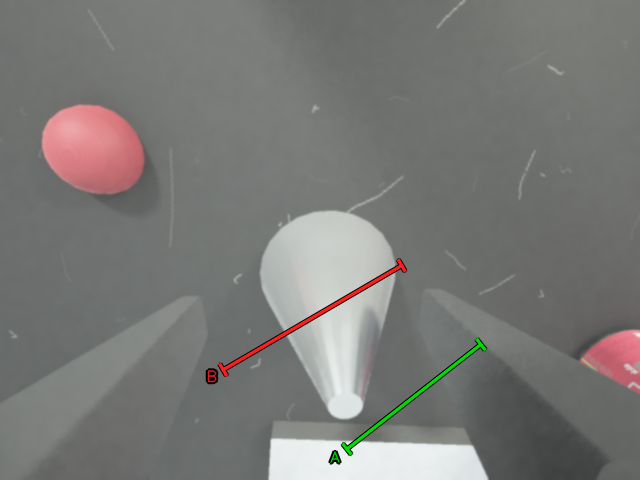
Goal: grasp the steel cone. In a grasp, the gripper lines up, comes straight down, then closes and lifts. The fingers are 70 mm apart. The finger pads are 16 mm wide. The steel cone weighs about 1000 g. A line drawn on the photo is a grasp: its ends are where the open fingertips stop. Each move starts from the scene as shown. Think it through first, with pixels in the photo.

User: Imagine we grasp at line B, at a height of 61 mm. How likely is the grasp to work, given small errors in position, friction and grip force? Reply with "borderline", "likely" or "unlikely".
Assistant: Open fingertips: (223, 369) and (401, 265)
Way in: clear.
The fingers overlap it by 4 mm from their tips.
They only catch its edge, so the first finger pushes it aside.
Answer: unlikely

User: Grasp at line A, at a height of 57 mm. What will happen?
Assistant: Open fingertips: (346, 449) and (480, 344)
Way in: clear.
Between the pads: nothing. They close 16 mm to the side of it.
Answer: The fingers miss it, and close on air.
